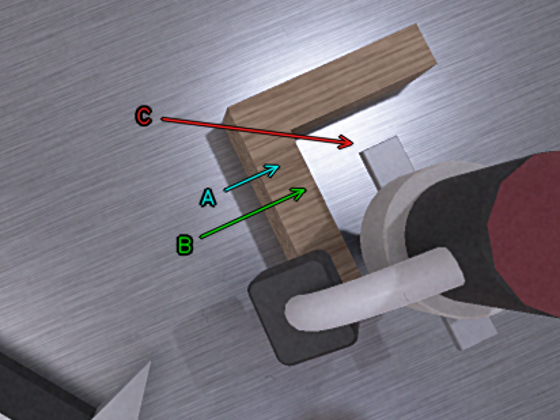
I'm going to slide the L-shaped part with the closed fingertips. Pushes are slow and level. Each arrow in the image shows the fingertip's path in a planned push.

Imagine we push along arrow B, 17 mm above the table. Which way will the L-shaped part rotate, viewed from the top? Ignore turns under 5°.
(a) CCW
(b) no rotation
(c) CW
a

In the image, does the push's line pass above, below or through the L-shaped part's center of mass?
Below it

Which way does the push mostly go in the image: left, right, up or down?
right

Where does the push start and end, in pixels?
From (201, 236) to (303, 190)
